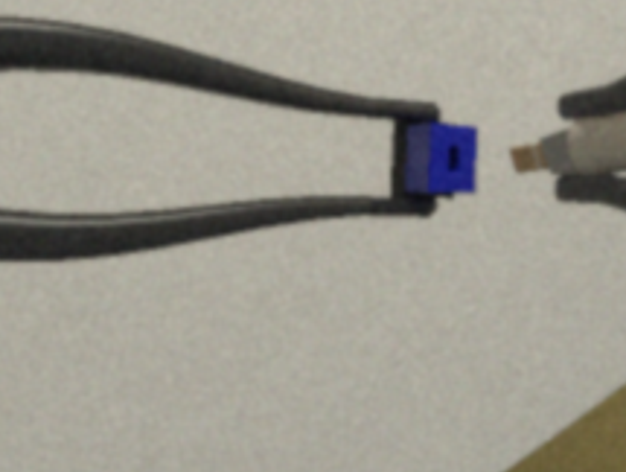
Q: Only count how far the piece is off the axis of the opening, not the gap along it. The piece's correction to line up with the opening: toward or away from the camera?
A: Toward
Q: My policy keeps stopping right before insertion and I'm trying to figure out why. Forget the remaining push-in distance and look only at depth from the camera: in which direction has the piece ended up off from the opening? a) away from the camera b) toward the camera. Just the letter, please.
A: a
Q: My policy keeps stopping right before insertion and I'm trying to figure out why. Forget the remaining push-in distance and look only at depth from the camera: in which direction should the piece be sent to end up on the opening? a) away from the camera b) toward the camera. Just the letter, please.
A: b
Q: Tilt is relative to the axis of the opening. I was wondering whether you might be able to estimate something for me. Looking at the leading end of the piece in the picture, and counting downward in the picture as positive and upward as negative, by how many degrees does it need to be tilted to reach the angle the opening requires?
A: -3°
